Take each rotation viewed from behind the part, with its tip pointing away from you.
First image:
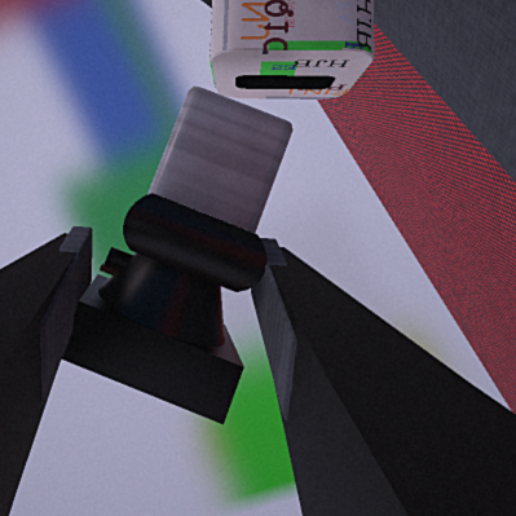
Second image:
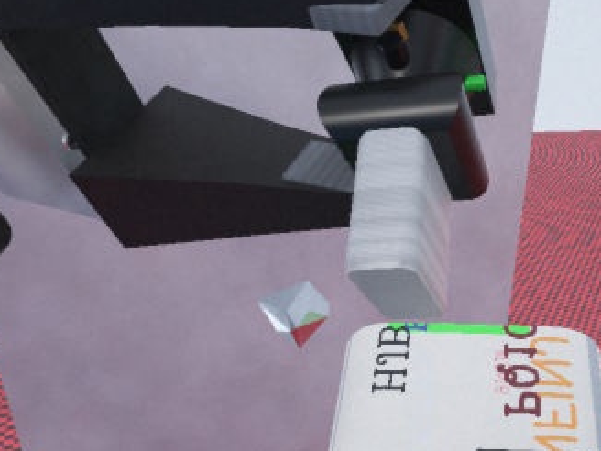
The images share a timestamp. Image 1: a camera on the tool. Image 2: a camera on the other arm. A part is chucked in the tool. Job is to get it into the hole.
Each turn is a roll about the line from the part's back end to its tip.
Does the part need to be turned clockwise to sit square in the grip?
No
